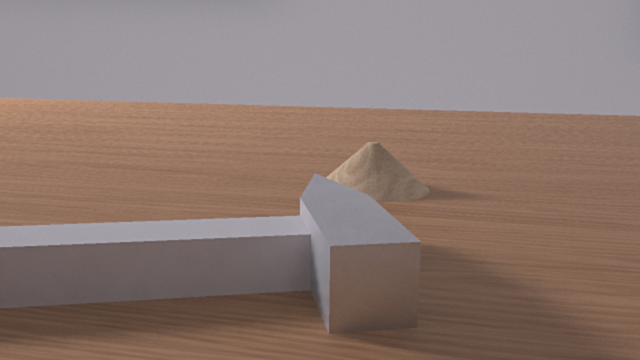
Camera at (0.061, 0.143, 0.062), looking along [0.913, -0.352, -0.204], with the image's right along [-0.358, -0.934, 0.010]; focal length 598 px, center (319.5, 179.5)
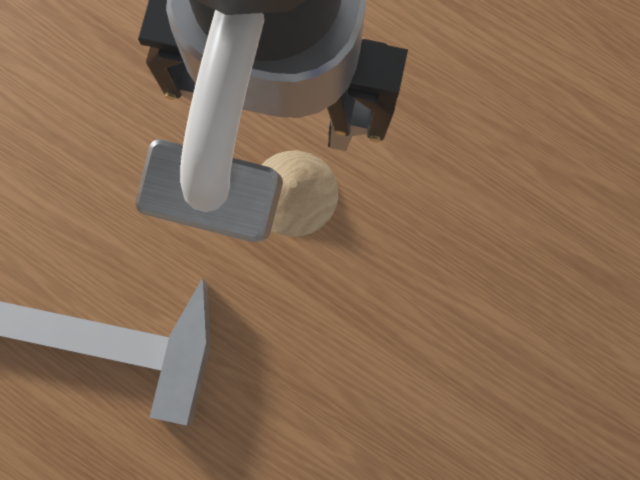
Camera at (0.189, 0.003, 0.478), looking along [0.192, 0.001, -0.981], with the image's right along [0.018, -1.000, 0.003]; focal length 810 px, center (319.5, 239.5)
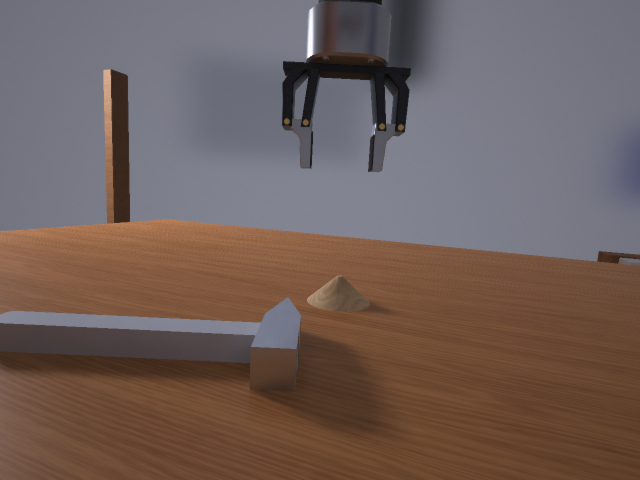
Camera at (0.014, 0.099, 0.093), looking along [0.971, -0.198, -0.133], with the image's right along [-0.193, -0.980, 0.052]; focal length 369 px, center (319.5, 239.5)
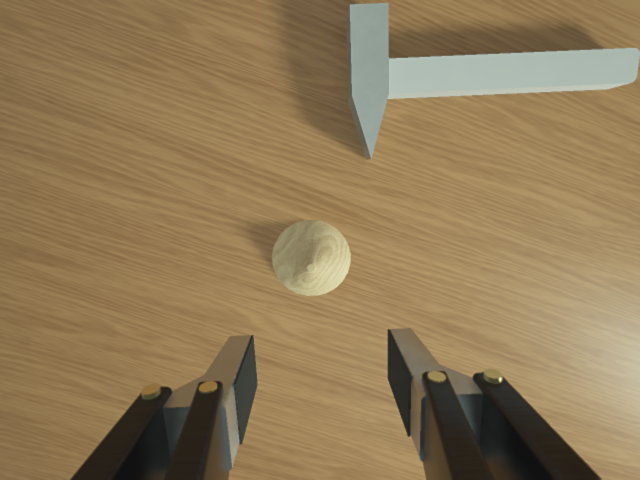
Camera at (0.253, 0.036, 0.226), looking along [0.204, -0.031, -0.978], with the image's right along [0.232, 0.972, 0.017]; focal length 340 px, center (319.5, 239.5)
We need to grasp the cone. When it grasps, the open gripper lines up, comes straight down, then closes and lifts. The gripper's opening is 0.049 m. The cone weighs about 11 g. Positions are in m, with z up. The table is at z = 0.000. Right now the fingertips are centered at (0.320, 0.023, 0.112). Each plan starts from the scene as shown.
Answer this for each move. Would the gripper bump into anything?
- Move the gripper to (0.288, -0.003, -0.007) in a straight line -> Yes
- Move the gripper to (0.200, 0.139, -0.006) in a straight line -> Yes
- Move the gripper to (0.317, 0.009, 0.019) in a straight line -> No
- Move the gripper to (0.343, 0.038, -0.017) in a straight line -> Yes
